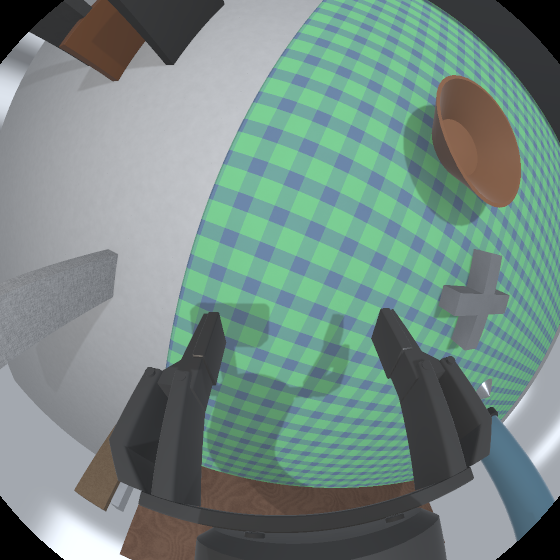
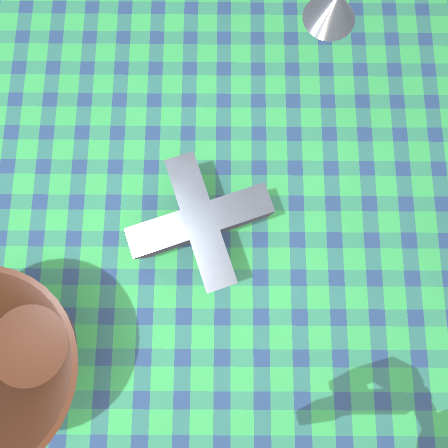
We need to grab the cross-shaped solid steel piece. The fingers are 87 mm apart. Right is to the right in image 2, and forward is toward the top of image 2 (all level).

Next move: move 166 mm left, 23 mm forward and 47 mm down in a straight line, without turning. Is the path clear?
No.
